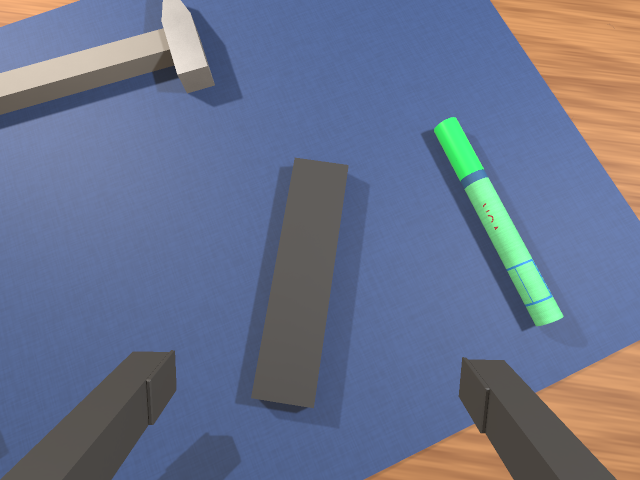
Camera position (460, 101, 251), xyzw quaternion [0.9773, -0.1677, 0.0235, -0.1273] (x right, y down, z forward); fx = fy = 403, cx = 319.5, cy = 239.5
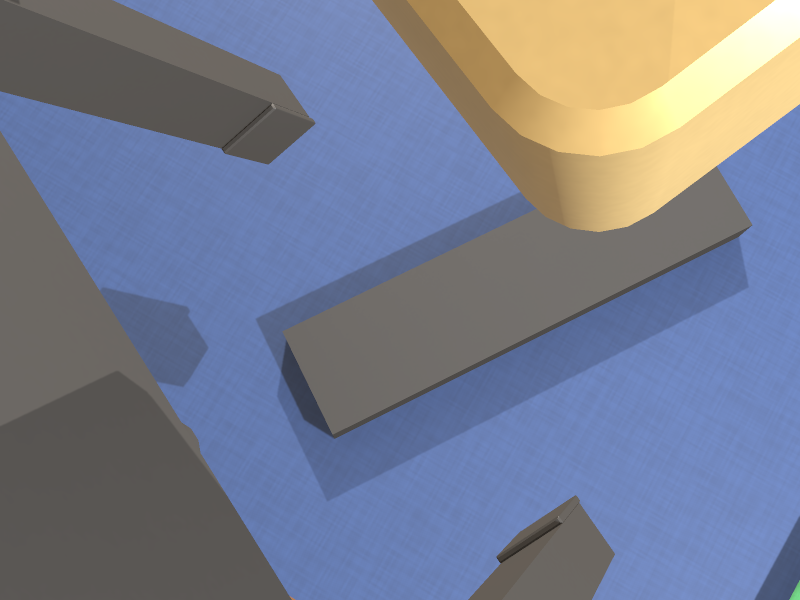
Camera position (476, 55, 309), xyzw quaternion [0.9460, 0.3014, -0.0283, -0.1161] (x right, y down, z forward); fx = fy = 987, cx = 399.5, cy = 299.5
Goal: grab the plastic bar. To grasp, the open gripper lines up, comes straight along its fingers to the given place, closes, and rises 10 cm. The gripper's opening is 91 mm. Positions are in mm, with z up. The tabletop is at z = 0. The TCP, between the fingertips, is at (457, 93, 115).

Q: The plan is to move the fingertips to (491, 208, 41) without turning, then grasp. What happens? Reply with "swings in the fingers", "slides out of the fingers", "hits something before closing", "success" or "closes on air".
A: closes on air
